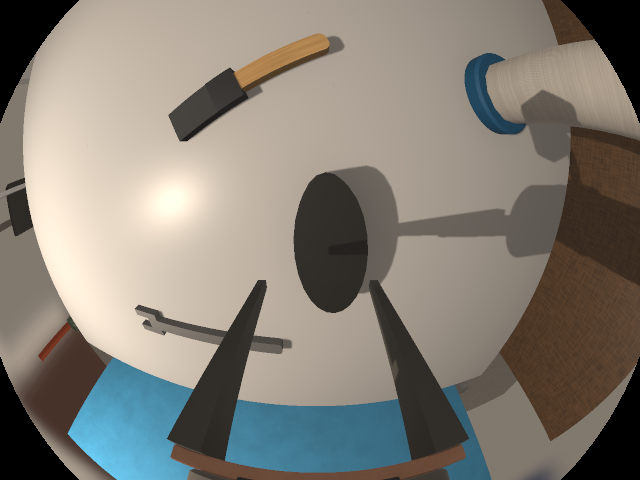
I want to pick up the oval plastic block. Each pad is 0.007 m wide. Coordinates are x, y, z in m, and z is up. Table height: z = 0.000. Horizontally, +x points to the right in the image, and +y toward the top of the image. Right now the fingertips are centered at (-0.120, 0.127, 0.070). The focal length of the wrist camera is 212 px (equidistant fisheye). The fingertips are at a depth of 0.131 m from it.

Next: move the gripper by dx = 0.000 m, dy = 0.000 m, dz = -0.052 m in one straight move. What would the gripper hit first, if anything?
The oval plastic block
